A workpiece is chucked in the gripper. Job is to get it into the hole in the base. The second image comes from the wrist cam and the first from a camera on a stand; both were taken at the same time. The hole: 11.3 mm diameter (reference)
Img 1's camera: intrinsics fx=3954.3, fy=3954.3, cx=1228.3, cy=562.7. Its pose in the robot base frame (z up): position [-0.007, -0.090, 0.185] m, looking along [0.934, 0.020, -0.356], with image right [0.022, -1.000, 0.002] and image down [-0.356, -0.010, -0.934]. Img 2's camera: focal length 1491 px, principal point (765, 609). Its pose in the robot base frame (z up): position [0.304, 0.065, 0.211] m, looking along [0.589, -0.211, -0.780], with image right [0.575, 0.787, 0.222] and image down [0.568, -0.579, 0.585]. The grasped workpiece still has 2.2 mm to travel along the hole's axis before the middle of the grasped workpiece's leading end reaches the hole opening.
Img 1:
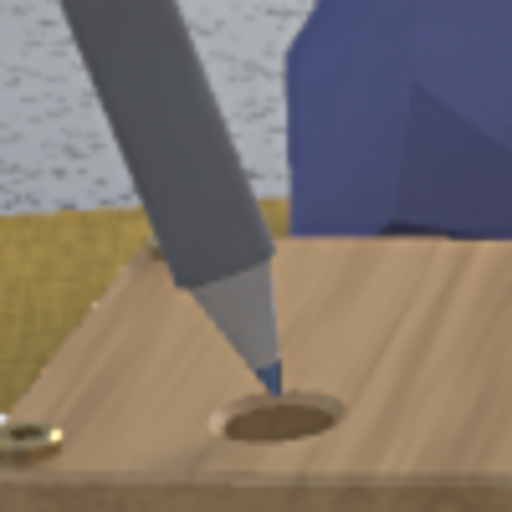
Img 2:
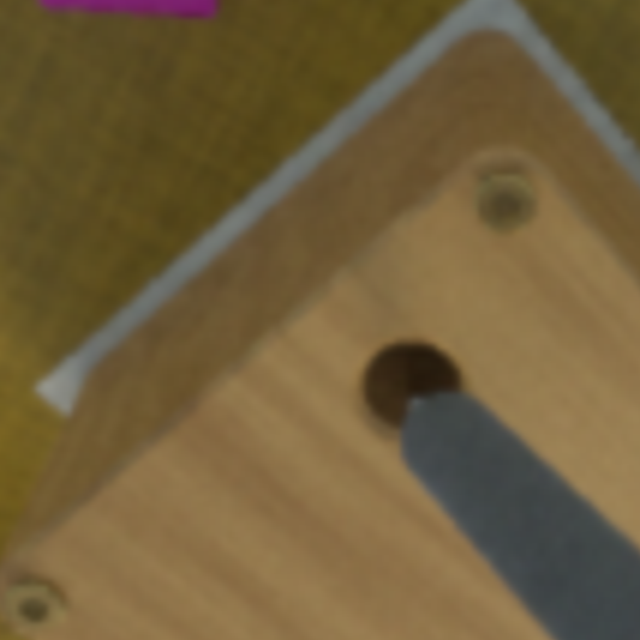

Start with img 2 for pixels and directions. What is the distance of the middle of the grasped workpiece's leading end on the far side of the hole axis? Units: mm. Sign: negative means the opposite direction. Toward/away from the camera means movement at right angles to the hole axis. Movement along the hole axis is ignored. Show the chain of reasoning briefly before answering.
Img 2: leading end at (413, 402), hole at (413, 391)
Img 1: leading end at (278, 394), hole at (277, 416)
Let g be the gap along the axis, d the offset away from img 2's camera, and s the offset to the right in img 2
s ≈ 0.1 mm
In img 2 it looks 1.2 mm out along the axis: 0.42 g + 0.91 d = 1.2
In img 1 it looks 2.1 mm out along the axis: 0.93 g + 0.18 d + 0.33 s = 2.1
Solving: g = 2.2 mm, d = 0.3 mm
So: 0.3
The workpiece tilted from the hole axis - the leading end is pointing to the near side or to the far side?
Far side
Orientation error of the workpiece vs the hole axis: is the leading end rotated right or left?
Left
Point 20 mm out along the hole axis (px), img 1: (257, 227)
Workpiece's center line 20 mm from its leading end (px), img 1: (202, 208)
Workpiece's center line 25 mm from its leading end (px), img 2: (484, 476)
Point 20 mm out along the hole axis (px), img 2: (410, 475)
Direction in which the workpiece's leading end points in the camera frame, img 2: [-0.47, -0.40, 0.79]
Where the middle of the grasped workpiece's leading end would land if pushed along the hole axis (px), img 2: (413, 393)
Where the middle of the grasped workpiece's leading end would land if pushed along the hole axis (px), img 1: (280, 415)
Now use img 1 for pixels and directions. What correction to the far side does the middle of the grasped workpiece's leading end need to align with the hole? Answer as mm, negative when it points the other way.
-0.2
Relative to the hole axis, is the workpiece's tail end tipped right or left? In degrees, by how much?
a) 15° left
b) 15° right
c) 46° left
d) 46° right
a
